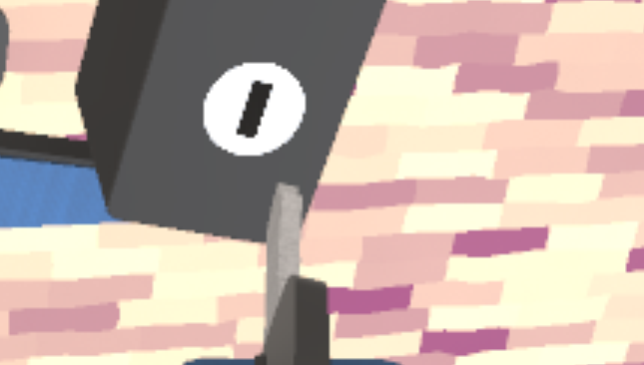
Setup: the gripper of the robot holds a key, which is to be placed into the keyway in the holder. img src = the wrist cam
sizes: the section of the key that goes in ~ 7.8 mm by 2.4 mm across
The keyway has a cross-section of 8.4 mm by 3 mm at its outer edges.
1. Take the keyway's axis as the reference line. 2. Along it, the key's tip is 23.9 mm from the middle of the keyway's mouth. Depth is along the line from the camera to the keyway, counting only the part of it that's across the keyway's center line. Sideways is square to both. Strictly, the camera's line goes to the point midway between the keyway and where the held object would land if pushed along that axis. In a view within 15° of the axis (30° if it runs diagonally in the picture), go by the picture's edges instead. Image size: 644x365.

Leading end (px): [285, 193]
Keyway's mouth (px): [254, 109]
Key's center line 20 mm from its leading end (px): [284, 287]
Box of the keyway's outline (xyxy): [234, 79, 274, 138]
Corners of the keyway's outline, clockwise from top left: [253, 79], [274, 83], [255, 138], [234, 134]
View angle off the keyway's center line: 30°
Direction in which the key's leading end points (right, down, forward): [0.02, -0.59, 0.81]
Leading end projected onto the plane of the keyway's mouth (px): [244, 104]
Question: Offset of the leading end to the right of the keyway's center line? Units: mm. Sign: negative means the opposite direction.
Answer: -0.9
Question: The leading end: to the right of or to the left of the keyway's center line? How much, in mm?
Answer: 0.9 mm left
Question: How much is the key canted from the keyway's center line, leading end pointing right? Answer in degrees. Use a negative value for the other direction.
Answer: 13
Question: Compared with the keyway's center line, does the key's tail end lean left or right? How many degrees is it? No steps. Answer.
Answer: 13° left
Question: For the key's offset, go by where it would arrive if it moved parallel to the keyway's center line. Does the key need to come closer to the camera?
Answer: No.
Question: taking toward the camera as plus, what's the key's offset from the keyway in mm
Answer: +1.4 mm
